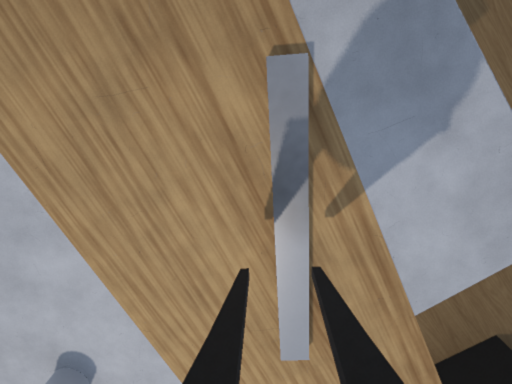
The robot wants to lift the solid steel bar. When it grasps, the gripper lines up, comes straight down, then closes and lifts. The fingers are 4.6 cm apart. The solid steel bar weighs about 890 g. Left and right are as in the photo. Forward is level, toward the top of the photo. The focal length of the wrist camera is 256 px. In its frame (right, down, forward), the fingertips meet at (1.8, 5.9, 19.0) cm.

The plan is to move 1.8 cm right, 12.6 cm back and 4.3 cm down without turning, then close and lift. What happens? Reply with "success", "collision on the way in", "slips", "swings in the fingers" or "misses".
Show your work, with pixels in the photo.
Open fingertips: (269, 349) and (313, 349)
Their height above the table: 0.2 cm
Way in: clear.
The fingers overlap it by 1.3 cm from their tips.
Width at the pads: 2.8 cm
Once gripped, the pads press on it head-on.
Weight: about 890 g
Center of mass: (291, 233), 13.7 cm horizontally from the middle of where it's gripped
That's more twist than the pads can resist.
Answer: swings in the fingers

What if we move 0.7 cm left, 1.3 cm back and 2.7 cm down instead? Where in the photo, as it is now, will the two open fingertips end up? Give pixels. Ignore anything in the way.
(243, 266) and (297, 265)

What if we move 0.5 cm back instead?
(249, 277) and (311, 275)

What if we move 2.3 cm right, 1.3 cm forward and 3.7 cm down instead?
(278, 234) and (332, 232)

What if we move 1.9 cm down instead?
(250, 258) and (307, 256)
